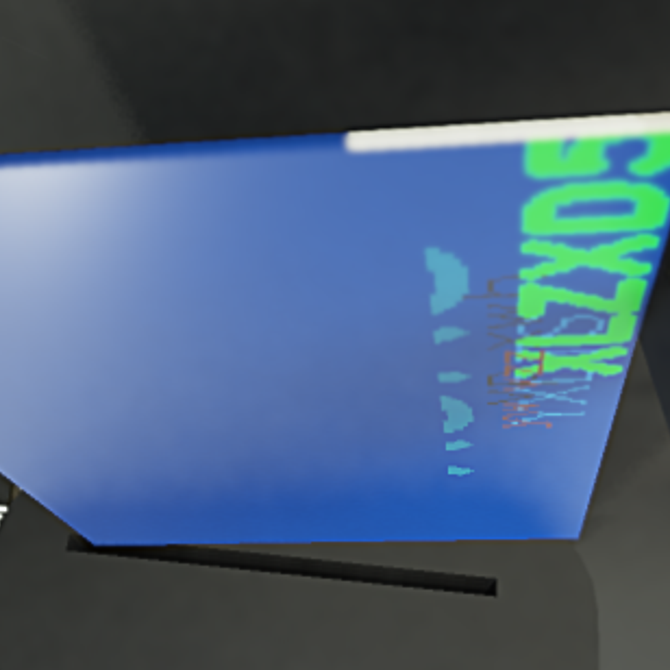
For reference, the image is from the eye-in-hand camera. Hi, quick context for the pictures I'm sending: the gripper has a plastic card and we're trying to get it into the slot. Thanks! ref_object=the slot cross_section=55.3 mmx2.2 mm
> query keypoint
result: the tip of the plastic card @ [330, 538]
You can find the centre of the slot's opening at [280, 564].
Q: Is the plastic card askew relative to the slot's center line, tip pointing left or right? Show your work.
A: Tip at [330, 538]
50 mm back along its center line: [255, 390]
If it were straight, that would be at [351, 403]
The difference has a component of 95.6 px left
At about 13.31 px/mm, that's 95.6 / 13.31 = 7.2 mm
Its tail end leans asin(7.2 / 50) = 8° that way, so its tip points right
So: right
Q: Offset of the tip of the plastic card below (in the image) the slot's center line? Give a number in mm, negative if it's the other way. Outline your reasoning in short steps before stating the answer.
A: Tip at [330, 538], slot at [280, 564]
Gap along the axis ≈ 21.7 mm
Pushed straight in, it lands at [325, 572]
Its miss has a component of 7.9 px down in the image
Scale that way ≈ 8.22 px/mm
Offset = 7.9 / 8.22 = 1.0 mm
So: +1.0
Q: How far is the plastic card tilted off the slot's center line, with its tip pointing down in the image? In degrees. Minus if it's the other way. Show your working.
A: Tip at [330, 538]
50 mm back along its center line: [255, 390]
If it were straight, that would be at [351, 403]
The difference has a component of 14.6 px up in the image
At about 13.01 px/mm, that's 14.6 / 13.01 = 1.1 mm
Its tail end leans asin(1.1 / 50) = 1° that way, so its tip points down in the image
So: +1
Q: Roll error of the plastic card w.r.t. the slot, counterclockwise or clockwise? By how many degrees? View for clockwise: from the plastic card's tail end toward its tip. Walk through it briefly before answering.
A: Across its tip, its midline runs from [108, 541] to [564, 534]
Matched to the slot, that would run from [110, 521] to [565, 555]
So it's rolled about 5° counterclockwise
So: 5 deg counterclockwise
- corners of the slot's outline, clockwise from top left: [70, 533], [496, 578], [496, 596], [67, 550]
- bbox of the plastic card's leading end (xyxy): [107, 530, 564, 545]
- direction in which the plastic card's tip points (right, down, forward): [0.15, 0.51, 0.85]
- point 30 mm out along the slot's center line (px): [278, 512]
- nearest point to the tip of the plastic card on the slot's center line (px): [279, 529]
